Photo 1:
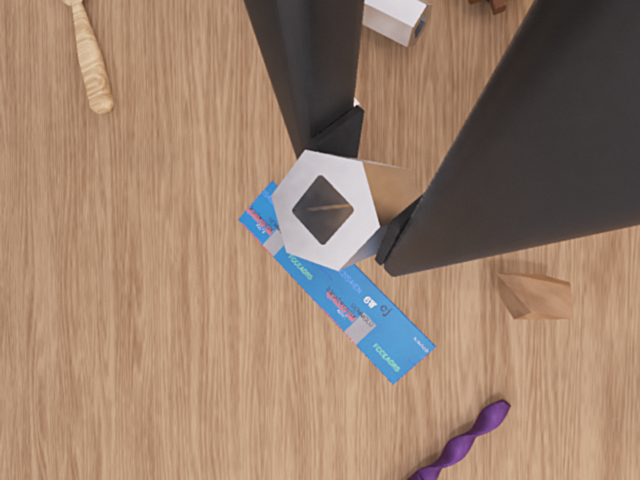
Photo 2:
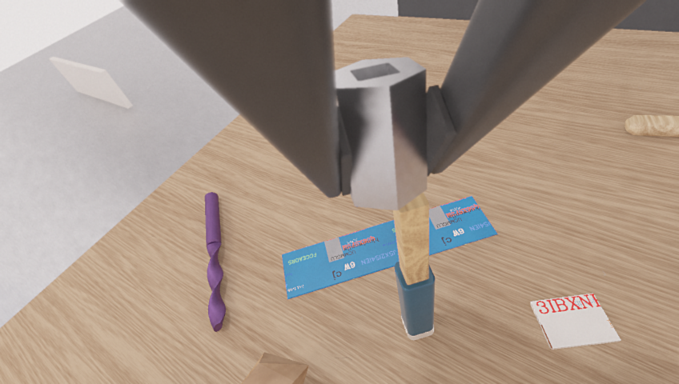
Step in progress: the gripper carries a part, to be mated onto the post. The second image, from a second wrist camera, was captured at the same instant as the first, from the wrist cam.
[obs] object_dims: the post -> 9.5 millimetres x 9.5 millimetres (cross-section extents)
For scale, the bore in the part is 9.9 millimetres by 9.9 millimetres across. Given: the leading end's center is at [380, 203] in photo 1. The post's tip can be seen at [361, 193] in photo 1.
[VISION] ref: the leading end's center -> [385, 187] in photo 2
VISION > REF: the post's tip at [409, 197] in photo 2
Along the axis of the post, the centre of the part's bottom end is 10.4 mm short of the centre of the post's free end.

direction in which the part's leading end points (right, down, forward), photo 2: [0.15, 0.81, 0.57]

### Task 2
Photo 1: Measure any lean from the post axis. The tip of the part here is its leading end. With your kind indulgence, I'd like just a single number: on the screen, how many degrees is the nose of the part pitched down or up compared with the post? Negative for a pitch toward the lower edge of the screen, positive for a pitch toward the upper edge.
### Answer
+6°

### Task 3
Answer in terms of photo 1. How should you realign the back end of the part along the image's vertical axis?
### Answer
Tilt it up
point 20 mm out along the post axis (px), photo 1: [347, 185]
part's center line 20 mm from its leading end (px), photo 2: [378, 122]
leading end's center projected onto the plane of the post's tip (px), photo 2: [388, 209]
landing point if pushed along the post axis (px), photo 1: [384, 206]
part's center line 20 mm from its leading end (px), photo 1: [349, 207]

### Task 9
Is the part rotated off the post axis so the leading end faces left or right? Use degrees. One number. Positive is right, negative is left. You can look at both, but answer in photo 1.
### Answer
12
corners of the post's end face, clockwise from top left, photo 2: [390, 191], [418, 182], [429, 204], [400, 213]

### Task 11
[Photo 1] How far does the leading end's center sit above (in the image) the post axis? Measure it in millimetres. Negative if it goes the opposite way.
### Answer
-4.0

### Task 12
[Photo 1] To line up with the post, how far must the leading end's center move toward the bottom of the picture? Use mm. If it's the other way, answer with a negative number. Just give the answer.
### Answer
-4.0
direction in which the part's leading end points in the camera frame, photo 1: [0.48, -0.13, 0.87]
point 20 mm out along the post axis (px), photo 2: [406, 150]

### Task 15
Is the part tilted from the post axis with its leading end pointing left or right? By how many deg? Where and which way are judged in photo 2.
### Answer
2 degrees left

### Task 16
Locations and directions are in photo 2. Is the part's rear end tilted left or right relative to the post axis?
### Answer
right
